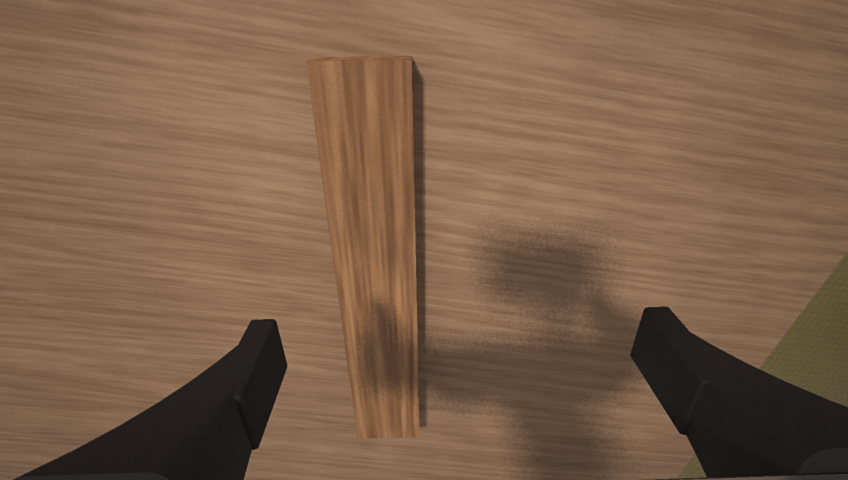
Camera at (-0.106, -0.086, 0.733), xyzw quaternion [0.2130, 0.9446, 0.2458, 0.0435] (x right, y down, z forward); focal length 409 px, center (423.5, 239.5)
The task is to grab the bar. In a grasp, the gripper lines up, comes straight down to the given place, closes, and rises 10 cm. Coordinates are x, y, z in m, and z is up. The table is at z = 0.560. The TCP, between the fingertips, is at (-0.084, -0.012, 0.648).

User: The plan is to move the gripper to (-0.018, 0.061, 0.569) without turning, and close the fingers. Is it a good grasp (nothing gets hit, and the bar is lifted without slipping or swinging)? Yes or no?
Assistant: Yes

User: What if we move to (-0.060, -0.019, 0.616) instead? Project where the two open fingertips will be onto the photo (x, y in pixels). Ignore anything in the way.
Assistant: (239, 286) and (519, 277)

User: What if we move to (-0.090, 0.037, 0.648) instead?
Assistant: (386, 440) and (682, 430)

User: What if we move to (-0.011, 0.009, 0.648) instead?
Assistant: (133, 460) and (427, 450)

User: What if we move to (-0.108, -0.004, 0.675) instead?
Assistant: (364, 420) and (813, 405)

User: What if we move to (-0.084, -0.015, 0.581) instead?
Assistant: (323, 222) and (556, 215)

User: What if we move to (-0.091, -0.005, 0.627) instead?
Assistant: (331, 303) and (628, 294)

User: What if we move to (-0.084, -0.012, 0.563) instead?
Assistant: (335, 210) and (546, 204)
